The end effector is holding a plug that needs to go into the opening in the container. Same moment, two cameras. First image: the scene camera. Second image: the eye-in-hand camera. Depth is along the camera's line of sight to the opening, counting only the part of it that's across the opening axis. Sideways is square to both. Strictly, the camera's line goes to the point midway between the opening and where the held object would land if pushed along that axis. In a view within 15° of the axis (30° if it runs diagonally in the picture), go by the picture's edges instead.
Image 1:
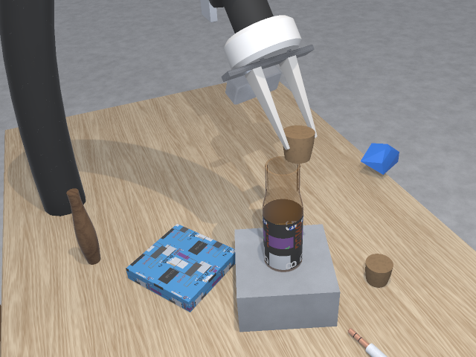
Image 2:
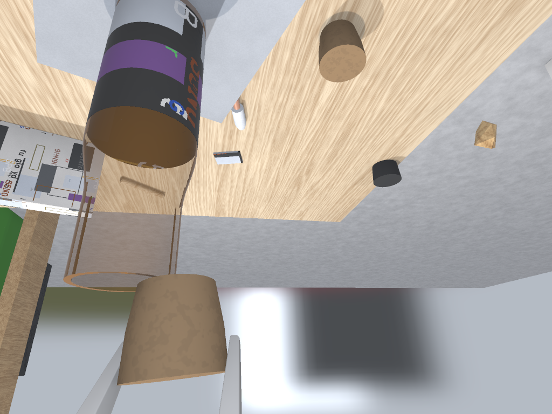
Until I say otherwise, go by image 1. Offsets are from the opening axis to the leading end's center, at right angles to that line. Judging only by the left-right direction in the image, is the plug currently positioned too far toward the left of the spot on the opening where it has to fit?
No
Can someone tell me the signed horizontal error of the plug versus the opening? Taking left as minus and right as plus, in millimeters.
+16 mm
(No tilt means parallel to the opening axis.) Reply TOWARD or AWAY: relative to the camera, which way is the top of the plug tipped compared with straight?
AWAY
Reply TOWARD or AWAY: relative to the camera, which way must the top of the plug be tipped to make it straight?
TOWARD
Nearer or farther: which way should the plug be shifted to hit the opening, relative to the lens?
Nearer
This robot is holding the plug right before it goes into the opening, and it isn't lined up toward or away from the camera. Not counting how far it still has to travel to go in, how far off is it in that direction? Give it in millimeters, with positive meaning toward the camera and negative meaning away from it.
-13 mm
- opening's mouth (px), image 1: x=282, y=165
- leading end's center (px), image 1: x=297, y=157
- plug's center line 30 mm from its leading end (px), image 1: x=298, y=132
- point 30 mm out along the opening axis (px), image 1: x=282, y=141
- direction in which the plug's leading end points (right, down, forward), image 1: [0.02, 0.87, 0.50]
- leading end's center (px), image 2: x=177, y=285
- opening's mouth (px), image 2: x=122, y=283
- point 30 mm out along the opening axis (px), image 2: x=108, y=375
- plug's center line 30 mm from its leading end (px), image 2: x=175, y=377
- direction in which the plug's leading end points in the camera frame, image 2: [-0.12, -0.88, 0.46]
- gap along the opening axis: 2 mm
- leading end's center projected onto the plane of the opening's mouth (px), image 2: x=178, y=280
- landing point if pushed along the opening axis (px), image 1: x=297, y=158
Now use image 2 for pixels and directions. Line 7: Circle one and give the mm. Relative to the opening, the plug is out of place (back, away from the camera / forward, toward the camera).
Forward, toward the camera, 8 mm
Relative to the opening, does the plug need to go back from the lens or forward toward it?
Back from the lens, 8 mm.
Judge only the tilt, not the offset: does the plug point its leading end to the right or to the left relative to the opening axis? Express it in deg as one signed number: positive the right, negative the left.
-3
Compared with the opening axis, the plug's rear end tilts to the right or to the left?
right
